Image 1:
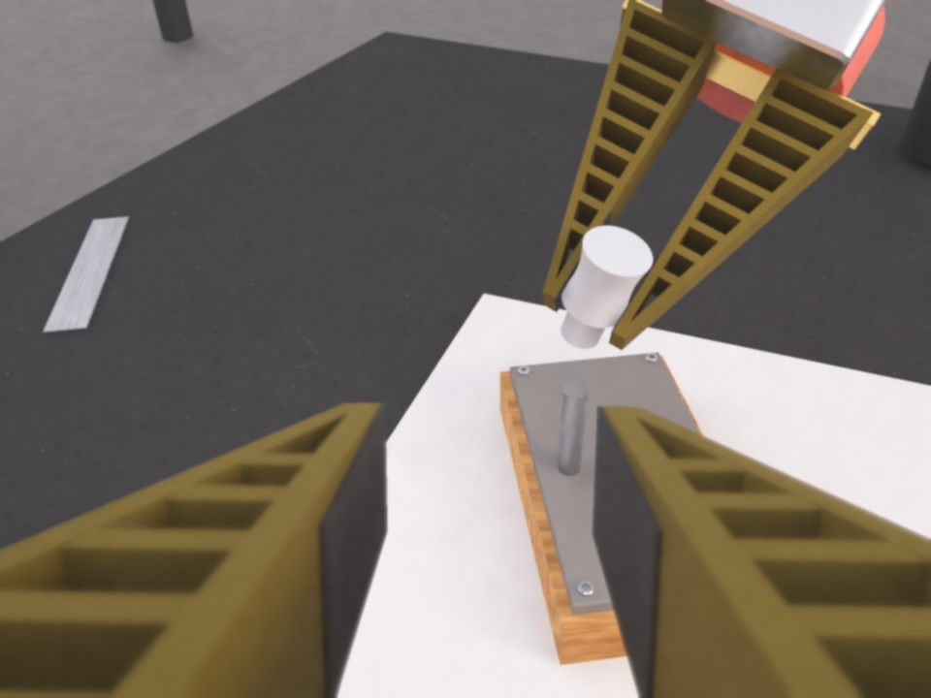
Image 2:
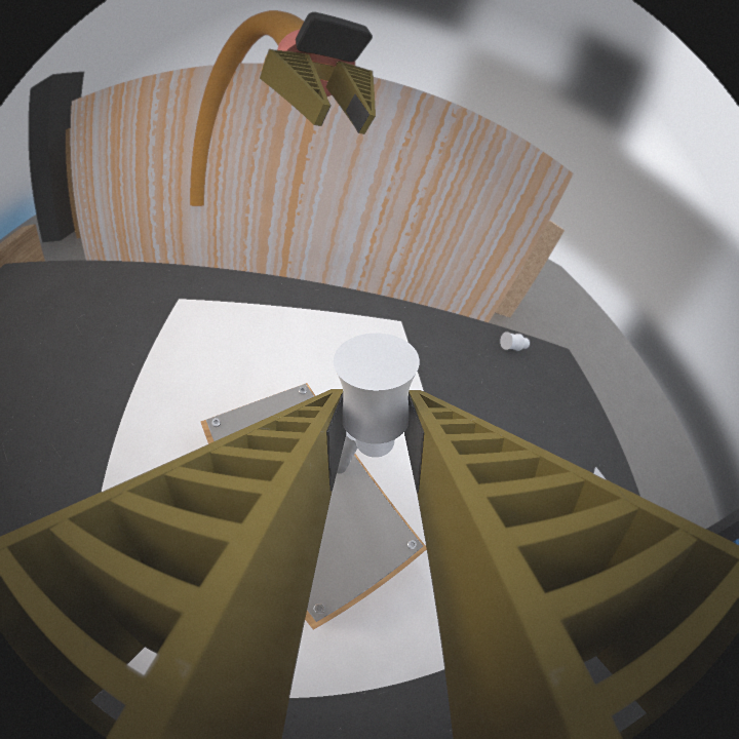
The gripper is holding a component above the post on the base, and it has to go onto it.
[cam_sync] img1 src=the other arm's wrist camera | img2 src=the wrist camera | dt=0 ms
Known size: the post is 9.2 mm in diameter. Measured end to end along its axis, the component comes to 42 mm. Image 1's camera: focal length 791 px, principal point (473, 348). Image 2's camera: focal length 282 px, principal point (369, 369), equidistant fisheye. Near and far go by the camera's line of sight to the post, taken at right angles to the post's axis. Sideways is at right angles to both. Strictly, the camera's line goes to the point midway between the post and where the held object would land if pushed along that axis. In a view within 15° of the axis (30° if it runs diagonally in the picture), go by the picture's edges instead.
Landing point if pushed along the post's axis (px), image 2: (364, 457)
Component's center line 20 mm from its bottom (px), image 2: (375, 408)
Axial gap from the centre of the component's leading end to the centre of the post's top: 15.9 mm
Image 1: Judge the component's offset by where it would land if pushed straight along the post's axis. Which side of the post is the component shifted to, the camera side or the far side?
The far side, 13.1 mm.
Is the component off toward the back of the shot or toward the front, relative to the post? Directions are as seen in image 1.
Toward the back
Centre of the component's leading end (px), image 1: (579, 333)
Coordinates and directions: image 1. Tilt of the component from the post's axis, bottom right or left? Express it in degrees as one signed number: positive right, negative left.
-14
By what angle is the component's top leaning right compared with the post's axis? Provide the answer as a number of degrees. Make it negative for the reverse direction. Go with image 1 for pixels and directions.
+14
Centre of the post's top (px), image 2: (355, 431)
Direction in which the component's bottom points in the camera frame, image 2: [0.01, 0.73, 0.69]
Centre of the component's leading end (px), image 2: (375, 440)
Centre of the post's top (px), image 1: (575, 389)
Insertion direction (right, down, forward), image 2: [-0.27, 0.66, 0.71]
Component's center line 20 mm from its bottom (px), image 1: (596, 296)
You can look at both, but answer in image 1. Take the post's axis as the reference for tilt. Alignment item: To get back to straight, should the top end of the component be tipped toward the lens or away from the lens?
The top end should be tipped 9° away from the lens.
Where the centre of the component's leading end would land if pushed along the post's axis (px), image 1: (577, 366)
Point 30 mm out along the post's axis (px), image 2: (373, 392)
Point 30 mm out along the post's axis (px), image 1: (581, 324)
